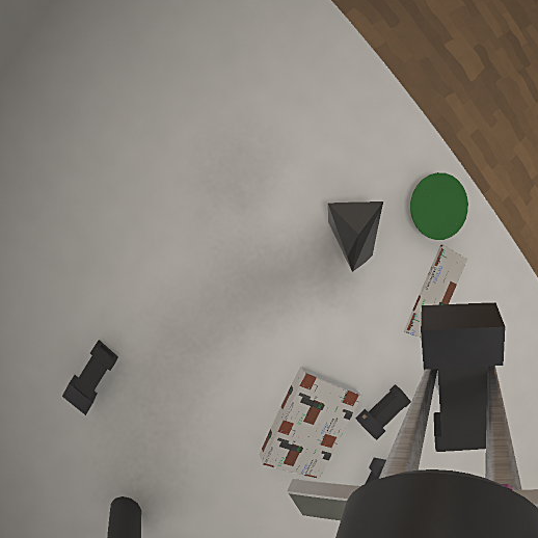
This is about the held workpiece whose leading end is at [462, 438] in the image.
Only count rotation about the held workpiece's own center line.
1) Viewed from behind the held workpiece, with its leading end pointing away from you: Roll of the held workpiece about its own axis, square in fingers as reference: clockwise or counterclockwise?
counterclockwise

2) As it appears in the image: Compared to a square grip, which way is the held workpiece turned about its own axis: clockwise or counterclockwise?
counterclockwise

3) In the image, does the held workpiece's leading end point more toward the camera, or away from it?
away
